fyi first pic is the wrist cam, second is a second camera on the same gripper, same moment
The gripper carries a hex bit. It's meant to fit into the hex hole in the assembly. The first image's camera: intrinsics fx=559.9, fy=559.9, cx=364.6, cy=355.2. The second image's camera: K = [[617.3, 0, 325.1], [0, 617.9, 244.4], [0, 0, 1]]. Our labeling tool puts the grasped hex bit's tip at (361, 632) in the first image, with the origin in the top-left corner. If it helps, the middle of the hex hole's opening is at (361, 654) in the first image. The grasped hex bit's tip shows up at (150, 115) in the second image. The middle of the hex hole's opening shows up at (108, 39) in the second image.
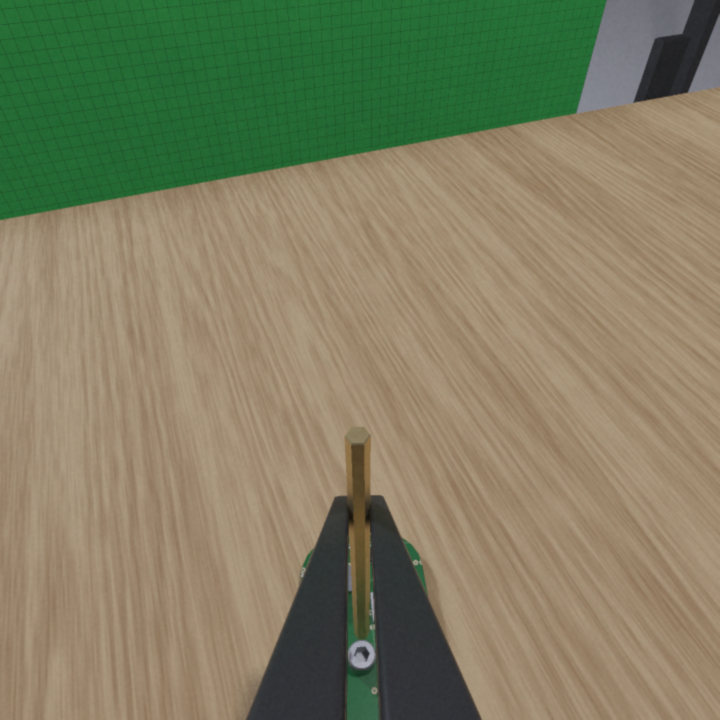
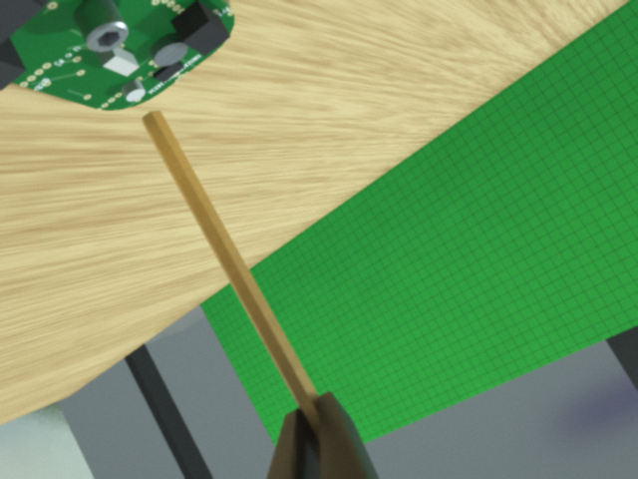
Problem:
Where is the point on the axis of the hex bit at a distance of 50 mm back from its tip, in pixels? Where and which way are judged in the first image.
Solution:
(359, 535)
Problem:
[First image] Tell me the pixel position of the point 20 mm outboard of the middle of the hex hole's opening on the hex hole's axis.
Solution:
(361, 628)
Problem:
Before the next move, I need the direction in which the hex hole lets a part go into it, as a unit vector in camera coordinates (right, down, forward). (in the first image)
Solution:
[0.00, 0.69, 0.72]
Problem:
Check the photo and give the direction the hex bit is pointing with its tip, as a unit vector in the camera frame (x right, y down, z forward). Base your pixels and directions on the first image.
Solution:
[0.00, 0.71, 0.71]
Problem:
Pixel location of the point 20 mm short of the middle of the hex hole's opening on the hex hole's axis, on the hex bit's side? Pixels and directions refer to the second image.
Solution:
(161, 137)
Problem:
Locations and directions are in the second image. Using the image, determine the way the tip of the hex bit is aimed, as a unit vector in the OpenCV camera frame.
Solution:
[-0.49, -0.86, 0.11]
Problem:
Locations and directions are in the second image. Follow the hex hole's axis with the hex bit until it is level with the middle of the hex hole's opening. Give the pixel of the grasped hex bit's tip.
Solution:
(110, 40)
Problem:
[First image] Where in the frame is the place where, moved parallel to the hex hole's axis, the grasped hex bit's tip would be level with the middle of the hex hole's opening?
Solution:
(362, 652)
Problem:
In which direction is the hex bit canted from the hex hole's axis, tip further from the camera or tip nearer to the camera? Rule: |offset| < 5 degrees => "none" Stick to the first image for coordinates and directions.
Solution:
none
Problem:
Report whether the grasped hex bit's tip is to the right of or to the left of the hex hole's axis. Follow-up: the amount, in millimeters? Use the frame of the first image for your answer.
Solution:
0 mm
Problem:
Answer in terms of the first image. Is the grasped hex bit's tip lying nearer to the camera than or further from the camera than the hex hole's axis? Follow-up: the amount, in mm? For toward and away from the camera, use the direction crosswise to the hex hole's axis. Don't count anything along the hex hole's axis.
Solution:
further, 1 mm
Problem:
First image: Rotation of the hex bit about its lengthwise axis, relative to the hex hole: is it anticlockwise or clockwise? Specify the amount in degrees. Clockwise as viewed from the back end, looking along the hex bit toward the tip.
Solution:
clockwise, 4.7 degrees
